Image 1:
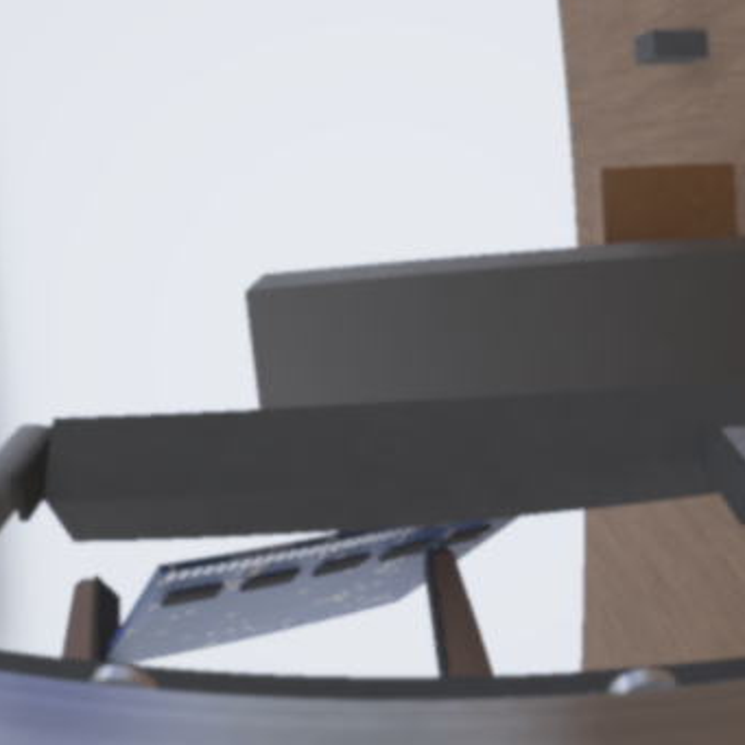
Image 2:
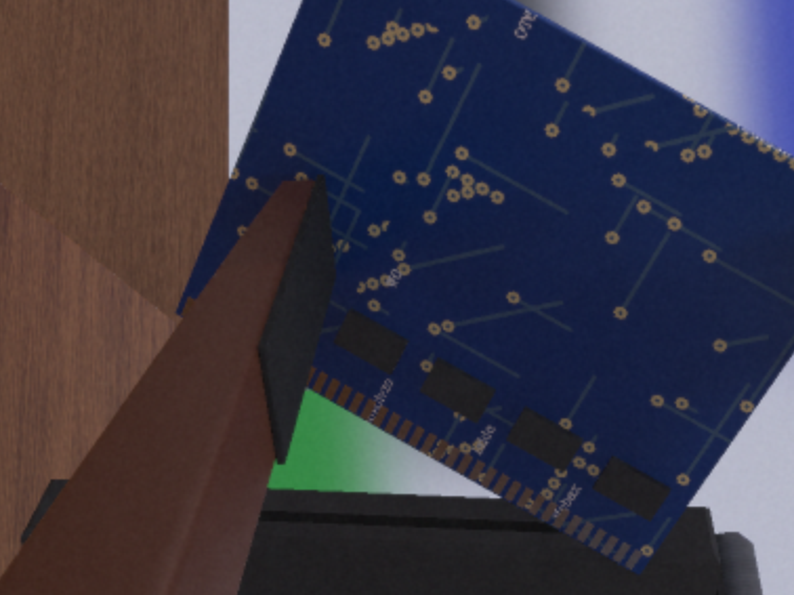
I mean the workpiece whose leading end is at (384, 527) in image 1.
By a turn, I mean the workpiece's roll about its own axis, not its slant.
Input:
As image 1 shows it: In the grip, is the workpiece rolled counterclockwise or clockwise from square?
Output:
Counterclockwise
